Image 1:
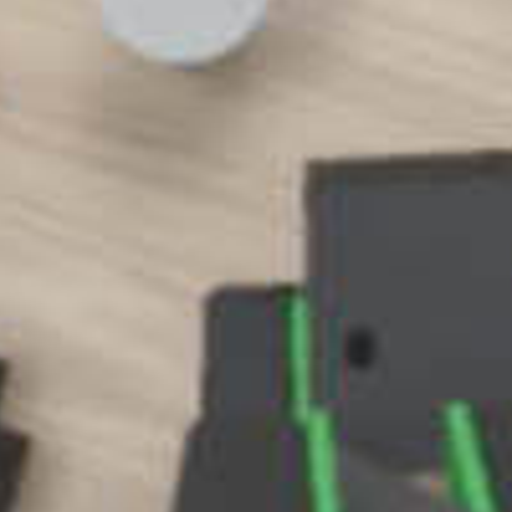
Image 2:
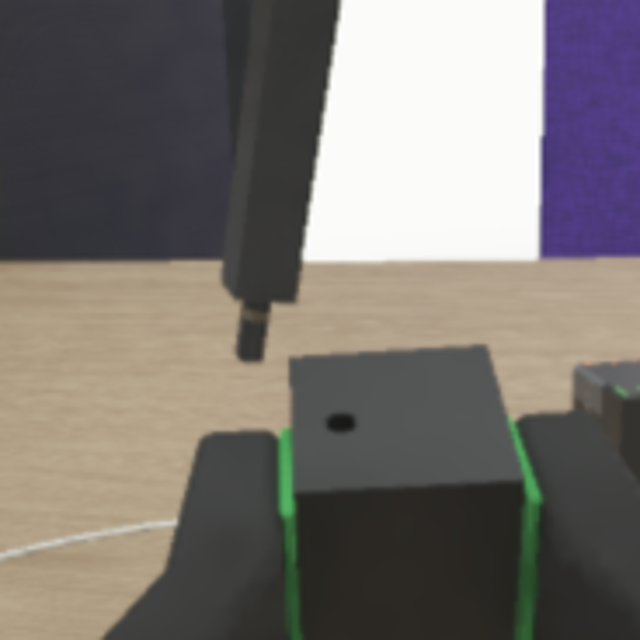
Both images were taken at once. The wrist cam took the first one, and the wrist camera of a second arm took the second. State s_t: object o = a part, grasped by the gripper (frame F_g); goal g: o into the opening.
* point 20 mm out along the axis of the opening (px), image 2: (336, 244)

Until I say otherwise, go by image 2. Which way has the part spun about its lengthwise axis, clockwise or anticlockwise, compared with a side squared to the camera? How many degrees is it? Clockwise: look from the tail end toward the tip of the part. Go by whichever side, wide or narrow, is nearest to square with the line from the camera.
Unclear from this view: probably between 6.0 degrees clockwise and 36.0 degrees anticlockwise. A closer look or another angle would help.

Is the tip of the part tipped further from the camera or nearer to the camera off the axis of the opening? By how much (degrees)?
nearer, 8.6 degrees

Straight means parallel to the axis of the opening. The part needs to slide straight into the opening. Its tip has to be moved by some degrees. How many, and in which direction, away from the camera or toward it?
8.6 degrees, away from the camera.

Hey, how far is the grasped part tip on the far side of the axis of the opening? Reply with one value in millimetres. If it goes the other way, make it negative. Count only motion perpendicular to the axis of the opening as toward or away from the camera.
-7.8
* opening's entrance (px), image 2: (341, 422)
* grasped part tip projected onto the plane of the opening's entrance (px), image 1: (273, 427)
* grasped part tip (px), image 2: (248, 357)
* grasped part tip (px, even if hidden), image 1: (270, 459)
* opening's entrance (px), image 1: (360, 349)

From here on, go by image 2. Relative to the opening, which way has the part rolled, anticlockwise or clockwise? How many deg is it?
Unclear from this view: somewhere between 5.0 degrees clockwise and 28.0 degrees anticlockwise. A closer look or another angle would help.
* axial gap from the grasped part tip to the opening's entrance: 12.3 mm

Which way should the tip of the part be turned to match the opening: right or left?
Right
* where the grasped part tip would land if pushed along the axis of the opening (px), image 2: (256, 464)

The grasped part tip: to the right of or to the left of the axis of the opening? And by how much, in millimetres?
left, 9.2 mm
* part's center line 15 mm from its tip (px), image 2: (270, 202)
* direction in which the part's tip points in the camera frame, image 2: [-0.12, 0.85, 0.51]
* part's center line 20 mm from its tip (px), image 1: (307, 483)
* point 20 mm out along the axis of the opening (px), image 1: (362, 396)
